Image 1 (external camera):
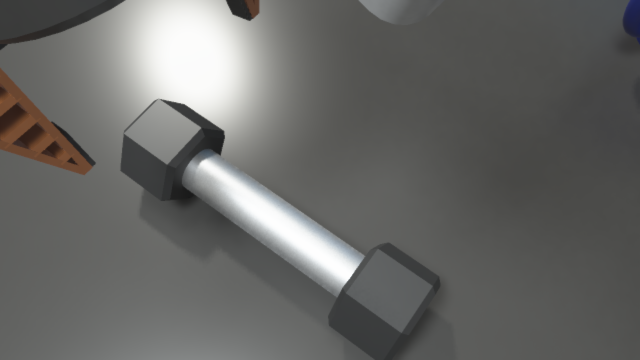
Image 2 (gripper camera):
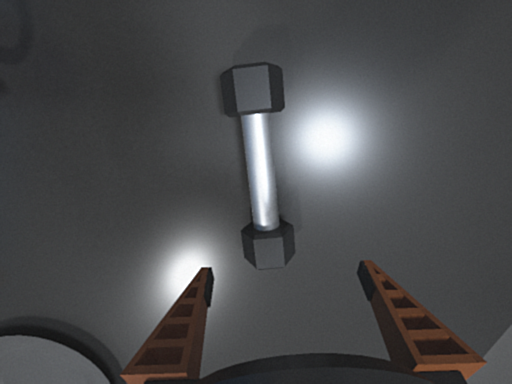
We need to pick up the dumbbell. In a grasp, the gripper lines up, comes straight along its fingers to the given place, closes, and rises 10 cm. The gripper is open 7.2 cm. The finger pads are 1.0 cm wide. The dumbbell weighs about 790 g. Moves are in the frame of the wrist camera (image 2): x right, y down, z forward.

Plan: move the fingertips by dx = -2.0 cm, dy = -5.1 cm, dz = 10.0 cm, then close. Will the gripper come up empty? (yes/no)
no
